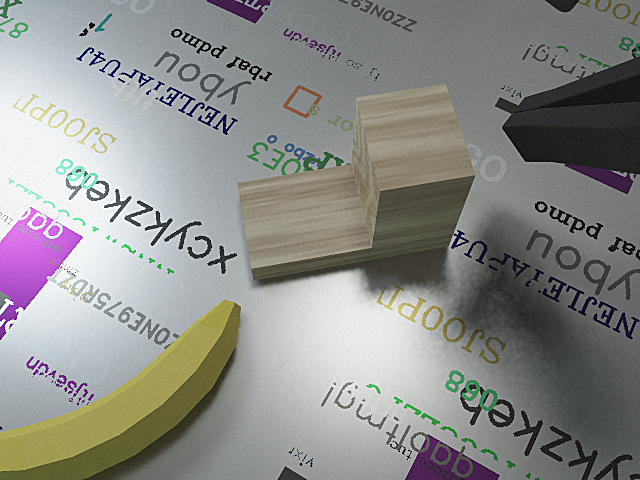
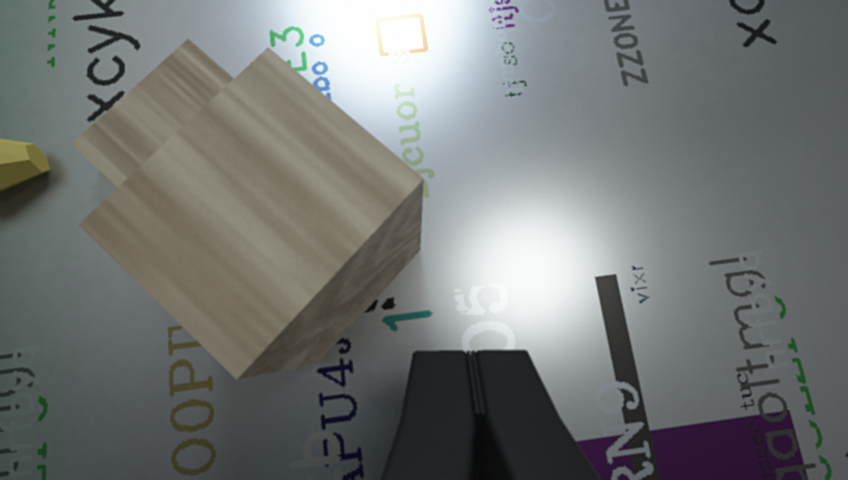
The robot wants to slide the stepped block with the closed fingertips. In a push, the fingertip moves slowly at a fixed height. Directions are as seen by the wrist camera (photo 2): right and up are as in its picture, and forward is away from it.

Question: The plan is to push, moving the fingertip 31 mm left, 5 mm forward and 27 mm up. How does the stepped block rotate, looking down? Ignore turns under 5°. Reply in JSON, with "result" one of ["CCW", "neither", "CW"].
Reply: {"result": "neither"}

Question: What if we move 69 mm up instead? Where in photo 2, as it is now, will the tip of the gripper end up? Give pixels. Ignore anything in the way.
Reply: [468, 34]

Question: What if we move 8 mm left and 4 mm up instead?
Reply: [426, 373]

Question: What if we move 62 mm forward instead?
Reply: [450, 333]

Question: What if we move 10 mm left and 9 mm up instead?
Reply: [417, 346]

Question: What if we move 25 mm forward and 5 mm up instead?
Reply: [459, 340]

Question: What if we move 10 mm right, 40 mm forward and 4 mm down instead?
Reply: [491, 362]
